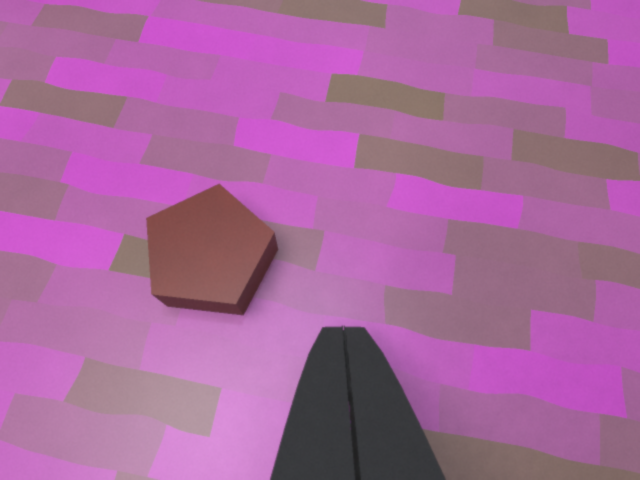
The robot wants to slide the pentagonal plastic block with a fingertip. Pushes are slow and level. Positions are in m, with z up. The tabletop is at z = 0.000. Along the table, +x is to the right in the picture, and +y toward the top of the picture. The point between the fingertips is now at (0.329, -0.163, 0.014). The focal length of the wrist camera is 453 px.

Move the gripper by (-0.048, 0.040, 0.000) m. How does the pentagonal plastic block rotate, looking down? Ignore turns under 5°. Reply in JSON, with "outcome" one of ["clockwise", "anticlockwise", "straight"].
{"outcome": "anticlockwise"}

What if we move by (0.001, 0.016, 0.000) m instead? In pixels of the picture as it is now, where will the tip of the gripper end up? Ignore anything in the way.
(344, 287)
